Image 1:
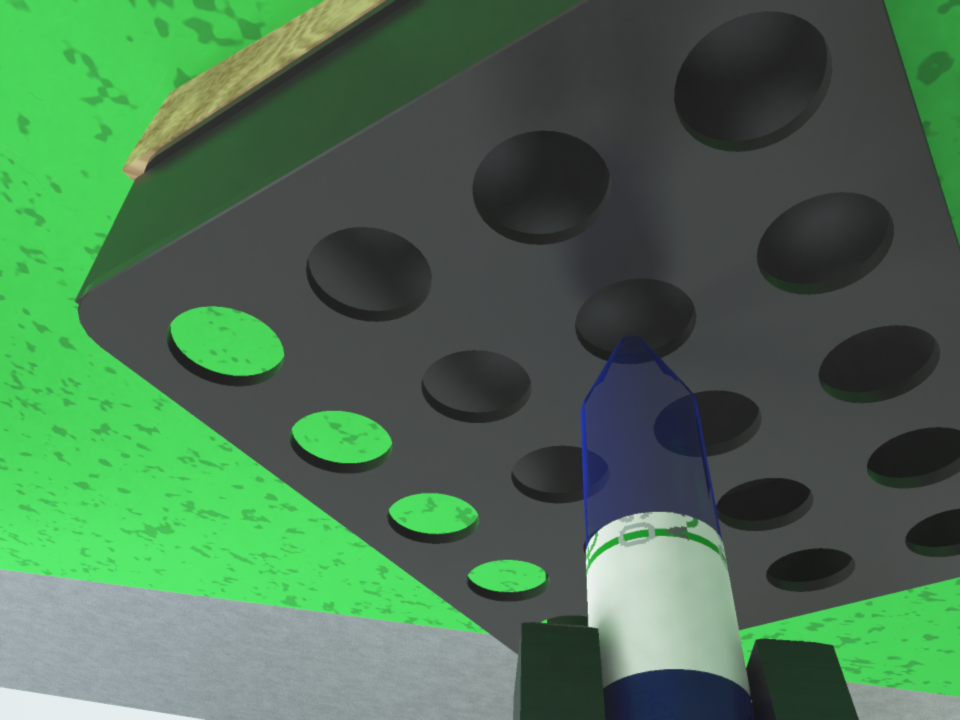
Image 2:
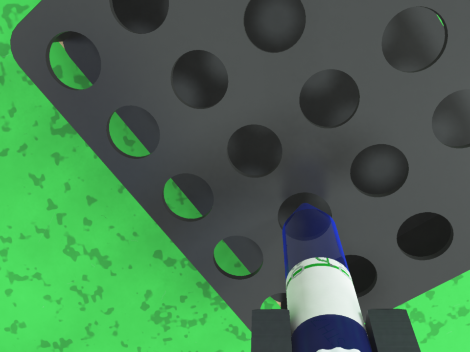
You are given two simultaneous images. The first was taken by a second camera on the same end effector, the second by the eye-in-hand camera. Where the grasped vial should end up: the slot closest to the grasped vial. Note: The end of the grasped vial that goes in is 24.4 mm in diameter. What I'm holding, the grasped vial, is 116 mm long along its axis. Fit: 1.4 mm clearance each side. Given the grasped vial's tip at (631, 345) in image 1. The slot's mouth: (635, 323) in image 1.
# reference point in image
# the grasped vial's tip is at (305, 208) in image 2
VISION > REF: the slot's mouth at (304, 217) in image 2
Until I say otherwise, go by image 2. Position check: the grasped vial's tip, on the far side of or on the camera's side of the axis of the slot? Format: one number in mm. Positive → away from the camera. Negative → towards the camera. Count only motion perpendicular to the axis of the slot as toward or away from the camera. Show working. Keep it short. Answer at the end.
Image 2: tip at (305, 208), slot at (304, 217)
Image 1: tip at (631, 345), slot at (635, 323)
Let g be the gap along the axis, d the offset away from image 2's camera, and s the offset to the right in image 2
s ≈ 0.7 mm
In image 2 it looks -4.4 mm out along the axis: 0.44 g + 0.9 d = -4.4
In image 1 it looks 4.9 mm out along the axis: 0.71 g - 0.7 d - 0.12 s = 4.9
Solving: g = 1.5 mm, d = -5.6 mm
Answer: -5.6

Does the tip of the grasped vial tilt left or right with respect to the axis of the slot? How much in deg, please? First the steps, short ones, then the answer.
Tip at (305, 208)
50 mm back along its center line: (316, 271)
If it were straight, that would be at (311, 262)
The difference has a component of 4.2 px right
At about 2.59 px/mm, that's 4.2 / 2.59 = 1.6 mm
Its tail end leans asin(1.6 / 50) = 2° that way, so its tip points left
Answer: left, 2°

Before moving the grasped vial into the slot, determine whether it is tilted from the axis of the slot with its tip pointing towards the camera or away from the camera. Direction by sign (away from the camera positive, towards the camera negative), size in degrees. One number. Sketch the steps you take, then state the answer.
Tip at (305, 208)
50 mm back along its center line: (316, 271)
If it were straight, that would be at (311, 262)
The difference has a component of 9.9 px away from the camera
At about 2.21 px/mm, that's 9.9 / 2.21 = 4.5 mm
Its tail end leans asin(4.5 / 50) = 5° that way, so its tip points towards the camera
Answer: -5

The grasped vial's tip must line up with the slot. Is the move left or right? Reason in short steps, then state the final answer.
Tip at (305, 208), slot at (304, 217)
Gap along the axis ≈ 1.5 mm
Pushed straight in, it lands at (304, 206)
Its miss has a component of 1.5 px right
Scale that way ≈ 2.01 px/mm
Offset = 1.5 / 2.01 = 0.7 mm
Answer: left
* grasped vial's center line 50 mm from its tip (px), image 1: (650, 520)
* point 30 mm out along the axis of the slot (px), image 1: (650, 427)
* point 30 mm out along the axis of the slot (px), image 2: (307, 246)
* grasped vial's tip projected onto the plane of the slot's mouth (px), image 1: (630, 340)

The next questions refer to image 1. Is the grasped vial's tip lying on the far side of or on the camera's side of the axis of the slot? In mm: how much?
far side, 5.4 mm

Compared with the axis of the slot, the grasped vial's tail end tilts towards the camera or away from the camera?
towards
